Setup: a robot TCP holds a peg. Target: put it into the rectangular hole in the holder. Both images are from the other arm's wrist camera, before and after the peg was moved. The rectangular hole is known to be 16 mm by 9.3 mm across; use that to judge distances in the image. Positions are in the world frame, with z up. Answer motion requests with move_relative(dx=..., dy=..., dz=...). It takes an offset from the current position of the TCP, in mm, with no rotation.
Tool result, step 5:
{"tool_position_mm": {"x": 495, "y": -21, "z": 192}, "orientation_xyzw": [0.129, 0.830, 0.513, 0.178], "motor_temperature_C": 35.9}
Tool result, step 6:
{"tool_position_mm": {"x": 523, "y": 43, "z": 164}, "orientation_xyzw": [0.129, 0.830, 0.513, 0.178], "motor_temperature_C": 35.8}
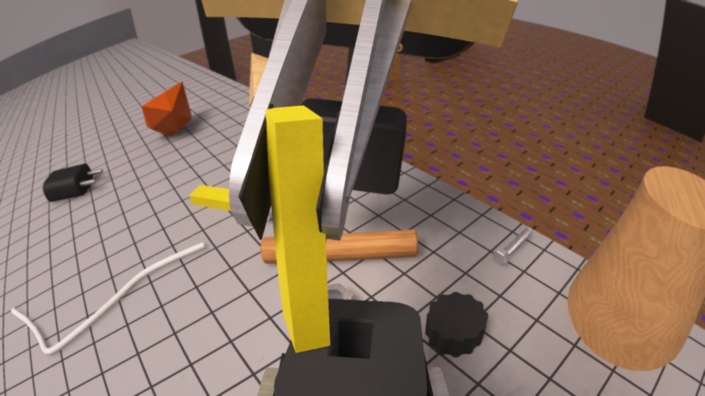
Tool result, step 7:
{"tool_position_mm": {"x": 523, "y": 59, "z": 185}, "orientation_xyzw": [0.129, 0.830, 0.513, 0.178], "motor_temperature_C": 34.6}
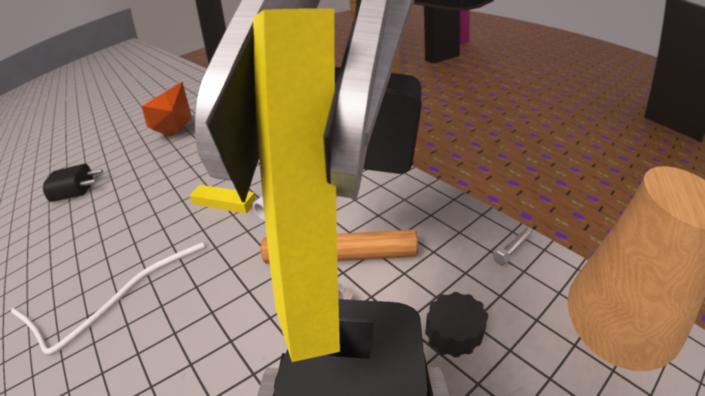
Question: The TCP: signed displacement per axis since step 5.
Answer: {"x": 28, "y": 80, "z": -7}

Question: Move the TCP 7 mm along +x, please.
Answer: move_relative(dx=7, dy=0, dz=0)
